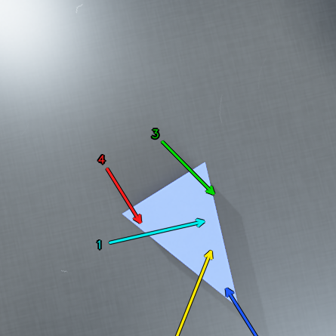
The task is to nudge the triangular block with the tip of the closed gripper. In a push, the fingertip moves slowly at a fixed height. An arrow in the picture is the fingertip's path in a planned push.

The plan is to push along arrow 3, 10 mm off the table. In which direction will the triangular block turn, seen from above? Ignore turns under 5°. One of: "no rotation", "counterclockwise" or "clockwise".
clockwise
